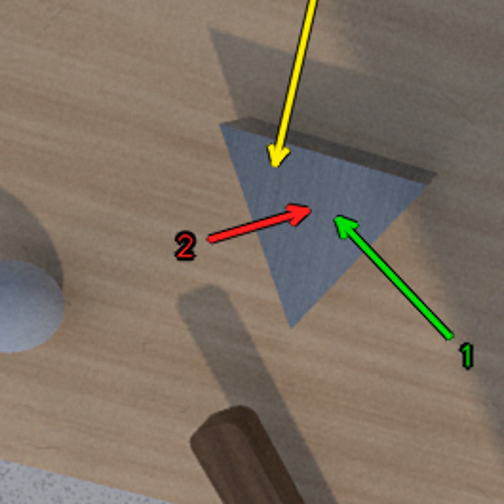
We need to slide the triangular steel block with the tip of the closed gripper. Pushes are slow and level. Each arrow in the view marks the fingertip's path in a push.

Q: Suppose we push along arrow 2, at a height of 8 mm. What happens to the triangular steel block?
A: It slides along with almost no turn.
